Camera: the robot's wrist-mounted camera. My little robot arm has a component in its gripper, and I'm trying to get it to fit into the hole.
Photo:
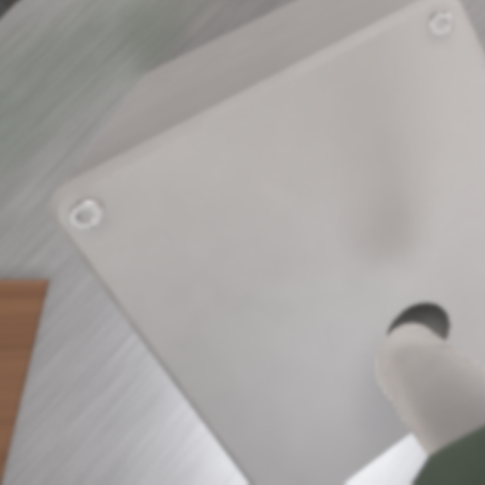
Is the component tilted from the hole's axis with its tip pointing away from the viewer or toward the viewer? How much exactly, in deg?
27° away
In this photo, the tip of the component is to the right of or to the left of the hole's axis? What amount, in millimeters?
3.2 mm left
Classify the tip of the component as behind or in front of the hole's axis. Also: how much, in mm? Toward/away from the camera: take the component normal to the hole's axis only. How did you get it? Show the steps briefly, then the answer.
Tip at (406, 359), hole at (418, 333)
Gap along the axis ≈ 14.0 mm
Pushed straight in, it lands at (394, 307)
Its miss has a component of 34.0 px toward the viewer
Scale that way ≈ 4.41 px/mm
Offset = 34.0 / 4.41 = 7.7 mm
=> 7.7 mm in front
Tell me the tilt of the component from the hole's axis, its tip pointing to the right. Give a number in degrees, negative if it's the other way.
-8
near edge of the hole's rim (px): (411, 305)
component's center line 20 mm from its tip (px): (433, 386)
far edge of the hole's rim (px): (425, 360)
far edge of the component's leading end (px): (417, 389)
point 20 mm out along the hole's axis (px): (441, 413)
